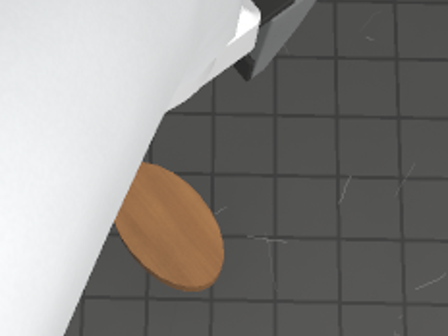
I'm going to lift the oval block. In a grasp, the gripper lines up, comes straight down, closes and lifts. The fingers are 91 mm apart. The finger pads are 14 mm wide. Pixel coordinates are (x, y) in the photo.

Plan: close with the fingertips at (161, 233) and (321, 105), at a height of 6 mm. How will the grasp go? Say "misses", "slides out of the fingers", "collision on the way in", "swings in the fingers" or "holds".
collision on the way in
